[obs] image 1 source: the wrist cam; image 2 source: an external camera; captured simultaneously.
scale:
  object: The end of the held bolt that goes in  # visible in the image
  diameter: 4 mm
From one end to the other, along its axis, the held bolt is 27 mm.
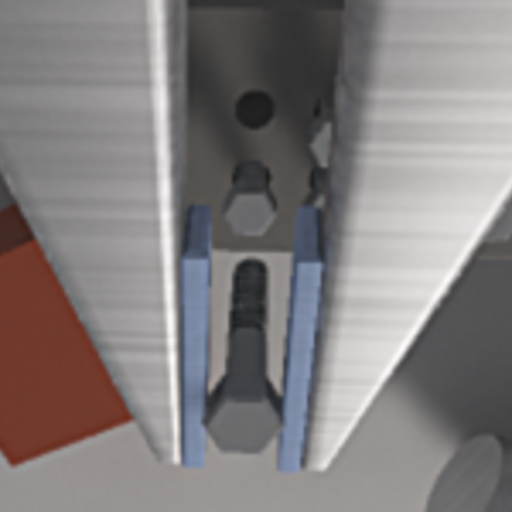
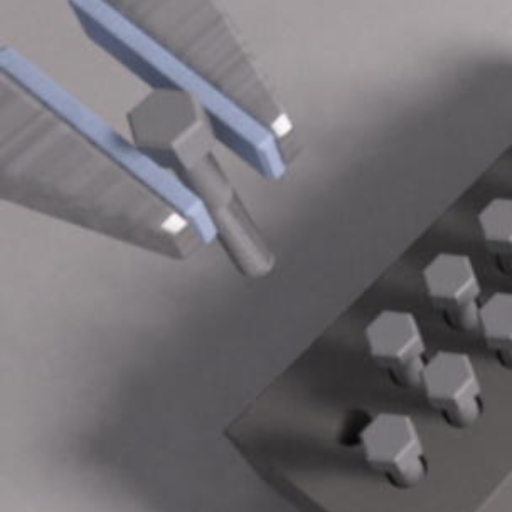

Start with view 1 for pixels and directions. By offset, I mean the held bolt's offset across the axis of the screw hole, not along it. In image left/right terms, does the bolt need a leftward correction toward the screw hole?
Yes

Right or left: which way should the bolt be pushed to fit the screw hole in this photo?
It should be pushed to the left.
